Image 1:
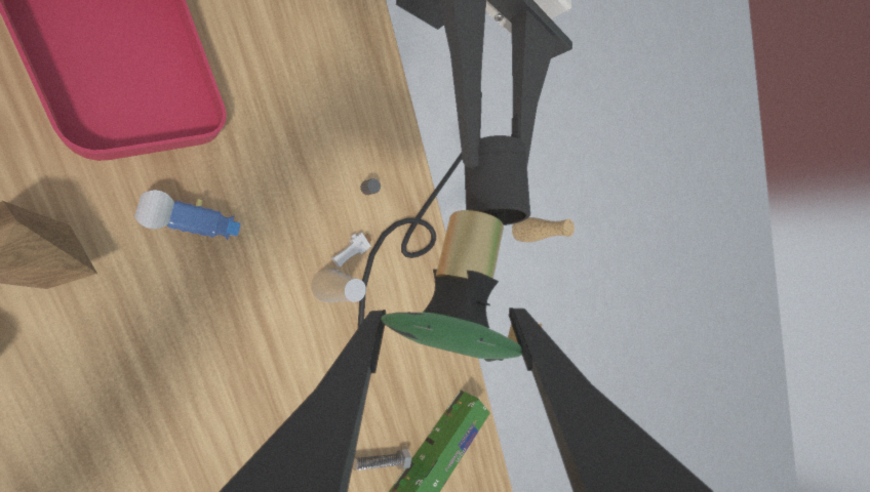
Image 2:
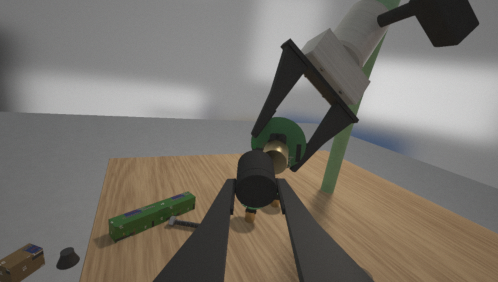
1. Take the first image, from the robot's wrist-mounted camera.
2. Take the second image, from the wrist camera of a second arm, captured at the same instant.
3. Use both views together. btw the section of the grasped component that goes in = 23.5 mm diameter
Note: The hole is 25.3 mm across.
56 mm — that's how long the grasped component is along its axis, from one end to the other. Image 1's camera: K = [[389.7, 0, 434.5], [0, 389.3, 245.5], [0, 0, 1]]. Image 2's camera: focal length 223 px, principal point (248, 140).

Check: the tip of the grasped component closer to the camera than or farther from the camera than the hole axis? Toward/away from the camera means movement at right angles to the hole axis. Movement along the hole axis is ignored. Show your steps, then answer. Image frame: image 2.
Image 2: tip at (273, 162), hole at (255, 165)
Image 1: tip at (476, 220), hole at (498, 217)
Let g be the gap along the axis, d the offset away from image 2's camera, and s the offset to the right in image 2
s ≈ 15.1 mm
In image 2 it looks 1.7 mm out along the axis: 0.55 g - 0.83 d + 0.06 s = 1.7
In image 1 it looks 0.6 mm out along the axis: 0.96 g + 0.14 d - 0.25 s = 0.6
Solving: g = 4.3 mm, d = 1.9 mm
So: Farther

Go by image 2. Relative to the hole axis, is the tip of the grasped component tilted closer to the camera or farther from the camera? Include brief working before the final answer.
Tip at (273, 162)
50 mm back along its center line: (278, 143)
If it were straight, that would be at (269, 136)
The difference has a component of 7.6 px farther from the camera
At about 0.85 px/mm, that's 7.6 / 0.85 = 8.9 mm
Its rear end leans asin(8.9 / 50) = 10° that way, so its tip points closer to the camera
So: Closer

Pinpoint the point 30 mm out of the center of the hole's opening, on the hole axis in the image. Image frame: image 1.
(501, 282)

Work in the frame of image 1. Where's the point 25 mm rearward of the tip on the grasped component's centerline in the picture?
(464, 276)

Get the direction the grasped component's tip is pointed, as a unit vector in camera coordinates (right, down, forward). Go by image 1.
[0.23, -0.94, 0.24]

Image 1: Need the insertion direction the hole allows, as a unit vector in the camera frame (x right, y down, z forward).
[-0.02, -0.97, 0.22]

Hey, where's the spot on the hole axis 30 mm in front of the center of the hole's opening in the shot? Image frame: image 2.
(254, 147)

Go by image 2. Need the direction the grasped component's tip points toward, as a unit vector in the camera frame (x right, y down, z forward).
[-0.20, 0.30, -0.93]

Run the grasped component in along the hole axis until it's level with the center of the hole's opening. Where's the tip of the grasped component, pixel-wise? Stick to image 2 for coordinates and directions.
(273, 165)

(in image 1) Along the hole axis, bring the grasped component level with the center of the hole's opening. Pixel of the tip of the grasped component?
(476, 211)
